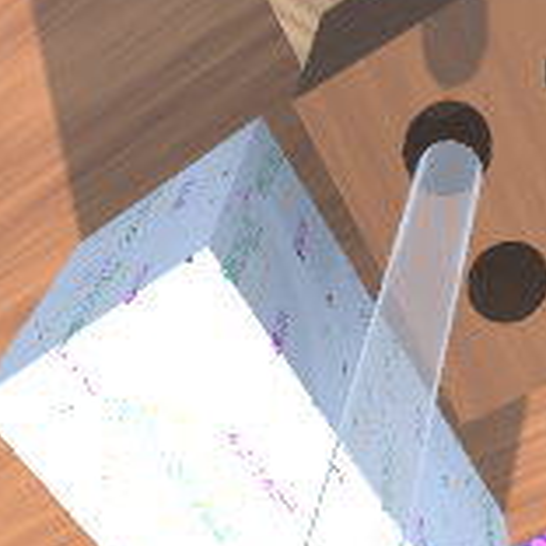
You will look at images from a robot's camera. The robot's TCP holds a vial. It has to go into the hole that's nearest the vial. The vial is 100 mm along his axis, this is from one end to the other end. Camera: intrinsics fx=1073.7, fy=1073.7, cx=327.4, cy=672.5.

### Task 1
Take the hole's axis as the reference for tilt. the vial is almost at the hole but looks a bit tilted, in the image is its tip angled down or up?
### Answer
its tip is angled up.
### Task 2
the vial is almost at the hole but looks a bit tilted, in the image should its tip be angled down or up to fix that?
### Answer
its tip should be angled down.
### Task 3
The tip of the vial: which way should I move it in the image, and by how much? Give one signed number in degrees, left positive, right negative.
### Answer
8°
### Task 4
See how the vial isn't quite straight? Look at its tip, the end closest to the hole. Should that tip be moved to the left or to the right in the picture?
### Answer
Left
